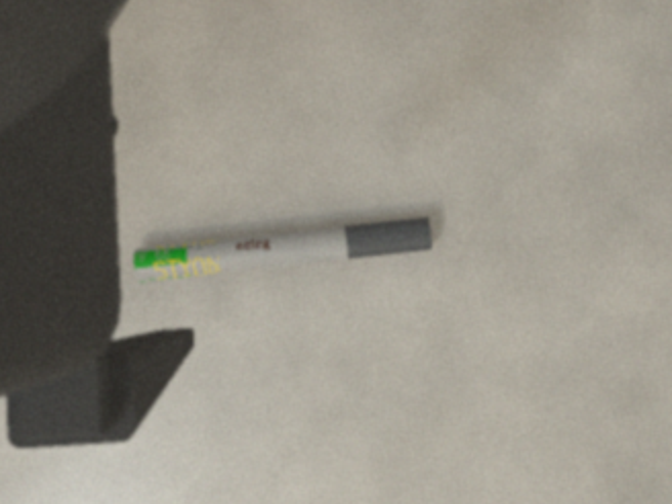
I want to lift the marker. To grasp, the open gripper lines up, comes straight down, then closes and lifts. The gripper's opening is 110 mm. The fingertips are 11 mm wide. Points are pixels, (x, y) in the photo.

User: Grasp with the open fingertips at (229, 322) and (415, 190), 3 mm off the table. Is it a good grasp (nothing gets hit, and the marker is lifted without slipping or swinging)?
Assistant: Yes.
